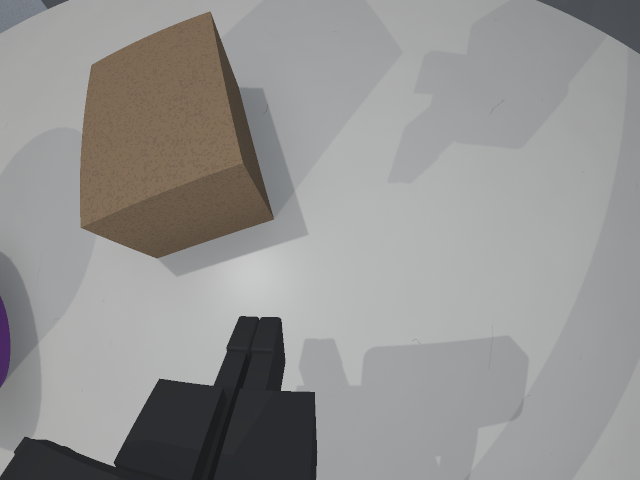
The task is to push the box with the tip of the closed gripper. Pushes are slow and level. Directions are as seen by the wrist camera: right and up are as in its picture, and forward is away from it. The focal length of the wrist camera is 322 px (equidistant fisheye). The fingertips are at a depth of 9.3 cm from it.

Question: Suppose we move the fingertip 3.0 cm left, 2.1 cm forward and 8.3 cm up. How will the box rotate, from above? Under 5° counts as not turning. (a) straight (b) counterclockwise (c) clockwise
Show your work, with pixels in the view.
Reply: The push goes from (263, 340) to (199, 105).
In the view, it goes mostly up.
The center of mass is at (175, 136). Projected to the push's height, it's at (156, 113).
The push's line passes right of the center of mass.
Pushing up, right of the center of mass, turns it counterclockwise.
Answer: b

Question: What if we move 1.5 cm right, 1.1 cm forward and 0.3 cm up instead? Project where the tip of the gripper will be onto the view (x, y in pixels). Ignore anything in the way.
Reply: (312, 323)

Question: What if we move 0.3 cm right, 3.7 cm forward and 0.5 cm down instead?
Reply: (285, 325)
